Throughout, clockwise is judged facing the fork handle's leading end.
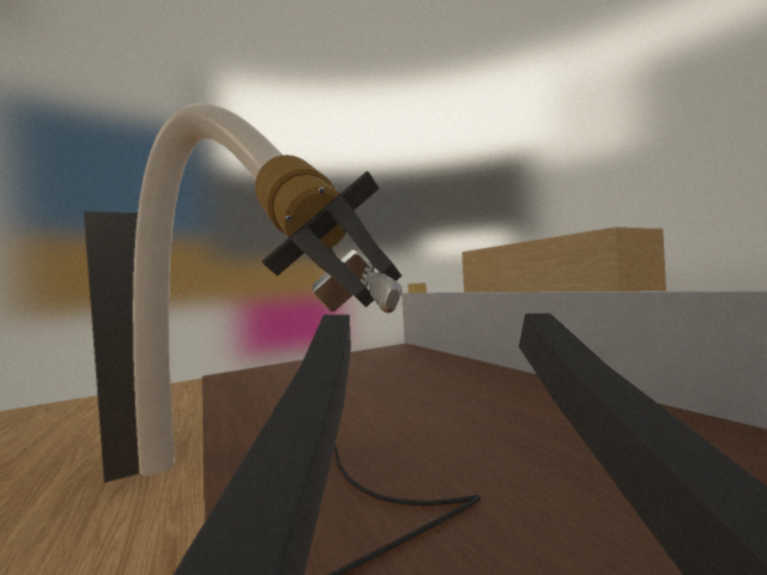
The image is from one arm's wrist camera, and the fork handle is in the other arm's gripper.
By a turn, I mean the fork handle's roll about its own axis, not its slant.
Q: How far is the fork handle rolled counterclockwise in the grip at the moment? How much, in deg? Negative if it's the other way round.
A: +28.6
